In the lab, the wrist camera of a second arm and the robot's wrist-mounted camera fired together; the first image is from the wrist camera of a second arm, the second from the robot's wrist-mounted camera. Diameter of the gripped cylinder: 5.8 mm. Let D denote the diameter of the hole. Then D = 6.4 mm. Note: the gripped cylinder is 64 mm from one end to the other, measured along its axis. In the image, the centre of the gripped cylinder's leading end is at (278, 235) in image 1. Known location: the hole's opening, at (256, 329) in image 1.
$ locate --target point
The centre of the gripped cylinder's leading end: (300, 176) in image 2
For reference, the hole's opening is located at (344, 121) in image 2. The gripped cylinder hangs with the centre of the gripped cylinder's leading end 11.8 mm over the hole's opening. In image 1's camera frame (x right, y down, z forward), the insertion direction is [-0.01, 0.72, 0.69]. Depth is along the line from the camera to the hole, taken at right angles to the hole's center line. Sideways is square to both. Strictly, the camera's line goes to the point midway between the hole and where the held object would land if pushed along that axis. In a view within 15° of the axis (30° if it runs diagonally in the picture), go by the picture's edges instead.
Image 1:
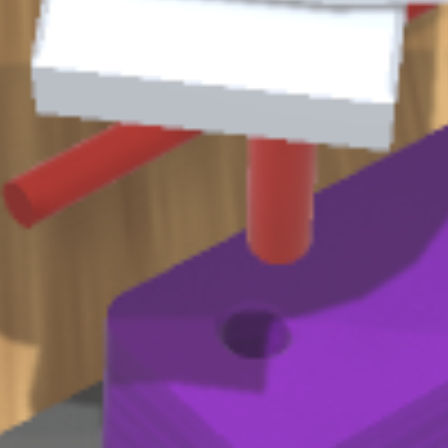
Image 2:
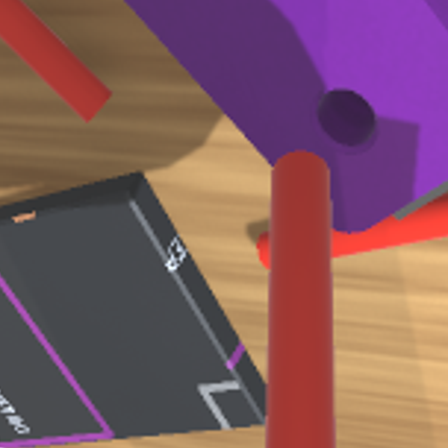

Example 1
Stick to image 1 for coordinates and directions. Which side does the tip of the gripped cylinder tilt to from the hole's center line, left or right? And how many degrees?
1 degree right
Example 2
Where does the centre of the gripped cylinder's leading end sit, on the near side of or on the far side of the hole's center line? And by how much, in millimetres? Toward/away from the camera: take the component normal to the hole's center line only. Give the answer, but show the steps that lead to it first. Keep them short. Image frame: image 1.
Image 1: tip at (278, 235), hole at (256, 329)
Image 2: tip at (300, 176), hole at (344, 121)
Let g be the gap along the axis, d the offset away from image 1's camera, and s the offset to the right in image 1
s ≈ 1.3 mm
In image 1 it looks 8.6 mm out along the axis: 0.71 g + 0.7 d = 8.6
In image 2 it looks -0.8 mm across the axis (right is positive): -0.88 d - 0.47 s = -0.8
Solving: g = 11.9 mm, d = 0.2 mm
Answer: 0.2 mm to the far side
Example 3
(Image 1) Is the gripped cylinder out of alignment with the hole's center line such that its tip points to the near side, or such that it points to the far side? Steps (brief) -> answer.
If it were straight, the gripped cylinder would be seen about 47° from end-on
It's seen about 26° from end-on
Its back end leans 47 - 26 = 21° to the near side, so its tip points to the far side
Answer: far side
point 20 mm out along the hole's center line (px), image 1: (270, 167)
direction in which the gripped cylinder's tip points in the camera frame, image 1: [0.05, 0.43, 0.90]
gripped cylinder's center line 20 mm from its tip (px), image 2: (300, 319)
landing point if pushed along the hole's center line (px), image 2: (341, 109)
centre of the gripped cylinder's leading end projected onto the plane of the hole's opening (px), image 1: (270, 329)
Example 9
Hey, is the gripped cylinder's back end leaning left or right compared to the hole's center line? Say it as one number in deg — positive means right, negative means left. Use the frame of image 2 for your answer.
19
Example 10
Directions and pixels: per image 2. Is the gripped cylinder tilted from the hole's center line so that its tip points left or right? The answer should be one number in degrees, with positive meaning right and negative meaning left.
-19
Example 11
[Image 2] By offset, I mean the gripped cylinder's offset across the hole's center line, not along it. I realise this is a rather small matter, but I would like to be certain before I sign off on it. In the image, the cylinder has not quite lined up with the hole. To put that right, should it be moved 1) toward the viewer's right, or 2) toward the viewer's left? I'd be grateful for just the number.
1
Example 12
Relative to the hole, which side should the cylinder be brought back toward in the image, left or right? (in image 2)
Right
